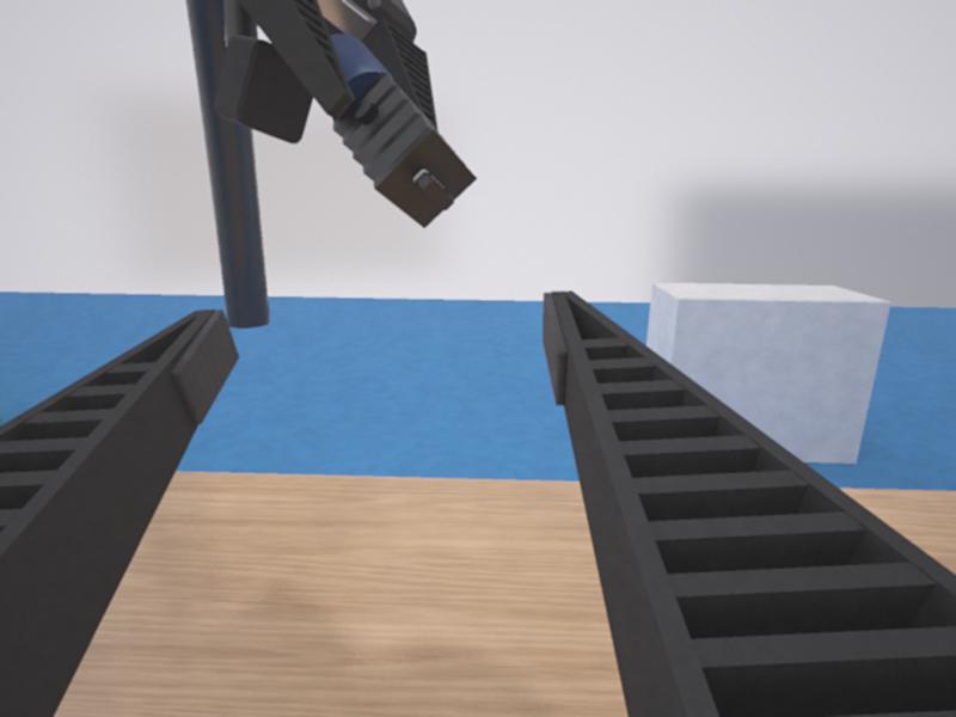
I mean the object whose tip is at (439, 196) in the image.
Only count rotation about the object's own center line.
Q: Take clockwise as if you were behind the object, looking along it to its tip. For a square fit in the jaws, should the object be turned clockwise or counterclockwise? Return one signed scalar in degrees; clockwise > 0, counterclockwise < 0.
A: +11.0
